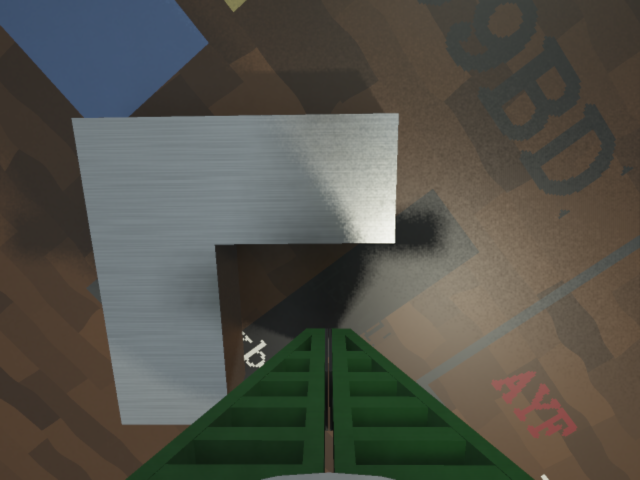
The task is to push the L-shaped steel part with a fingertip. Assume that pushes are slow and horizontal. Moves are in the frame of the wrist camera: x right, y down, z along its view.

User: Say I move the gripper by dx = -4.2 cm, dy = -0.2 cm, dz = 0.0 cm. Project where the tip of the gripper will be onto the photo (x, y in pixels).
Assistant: (176, 348)

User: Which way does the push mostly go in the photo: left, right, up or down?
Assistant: left

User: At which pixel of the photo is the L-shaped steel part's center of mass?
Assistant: (218, 238)

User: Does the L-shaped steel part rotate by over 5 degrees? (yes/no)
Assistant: yes
